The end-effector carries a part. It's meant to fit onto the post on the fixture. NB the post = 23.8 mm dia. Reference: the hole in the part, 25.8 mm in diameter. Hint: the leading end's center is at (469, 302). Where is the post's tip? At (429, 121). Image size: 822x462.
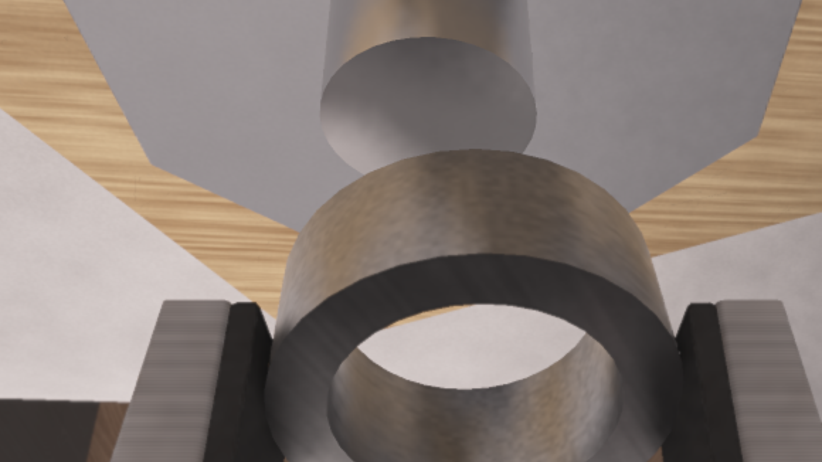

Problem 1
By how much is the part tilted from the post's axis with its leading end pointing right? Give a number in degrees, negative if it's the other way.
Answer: -1

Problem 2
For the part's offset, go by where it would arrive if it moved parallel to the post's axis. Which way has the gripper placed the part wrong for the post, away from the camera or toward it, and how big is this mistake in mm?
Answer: Away from the camera, 2 mm.

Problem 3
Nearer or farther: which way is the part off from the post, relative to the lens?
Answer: Farther

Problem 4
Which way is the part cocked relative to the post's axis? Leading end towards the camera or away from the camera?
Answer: Away

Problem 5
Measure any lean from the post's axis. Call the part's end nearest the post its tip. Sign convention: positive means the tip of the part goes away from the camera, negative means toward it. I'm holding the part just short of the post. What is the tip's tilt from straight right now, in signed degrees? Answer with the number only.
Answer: 15

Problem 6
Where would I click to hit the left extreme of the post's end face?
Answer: (320, 121)

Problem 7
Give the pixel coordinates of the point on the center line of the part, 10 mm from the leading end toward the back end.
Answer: (474, 378)

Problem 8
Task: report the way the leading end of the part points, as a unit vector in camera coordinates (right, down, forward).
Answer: [-0.05, -0.68, 0.73]

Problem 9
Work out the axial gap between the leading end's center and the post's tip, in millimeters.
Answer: 22 mm

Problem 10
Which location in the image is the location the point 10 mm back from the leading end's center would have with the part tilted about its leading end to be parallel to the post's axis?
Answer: (471, 394)

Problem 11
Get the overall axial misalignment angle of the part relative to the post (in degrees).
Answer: 15 deg
